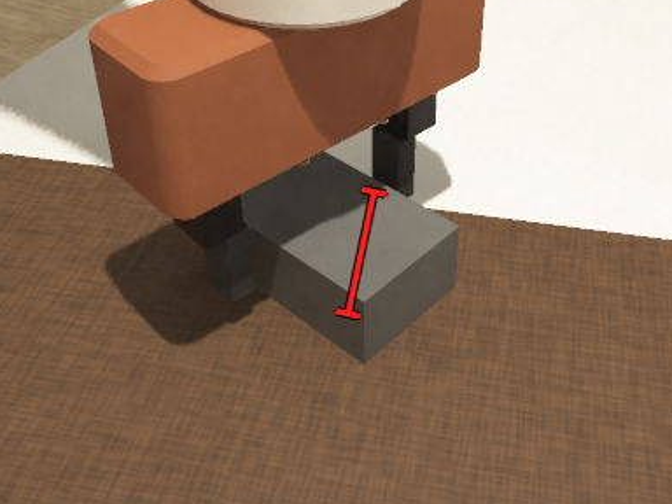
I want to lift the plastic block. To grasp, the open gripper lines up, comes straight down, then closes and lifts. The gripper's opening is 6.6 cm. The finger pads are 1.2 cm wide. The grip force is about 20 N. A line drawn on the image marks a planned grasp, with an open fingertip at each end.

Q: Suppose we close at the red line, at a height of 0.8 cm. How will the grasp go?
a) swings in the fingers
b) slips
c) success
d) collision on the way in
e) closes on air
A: d
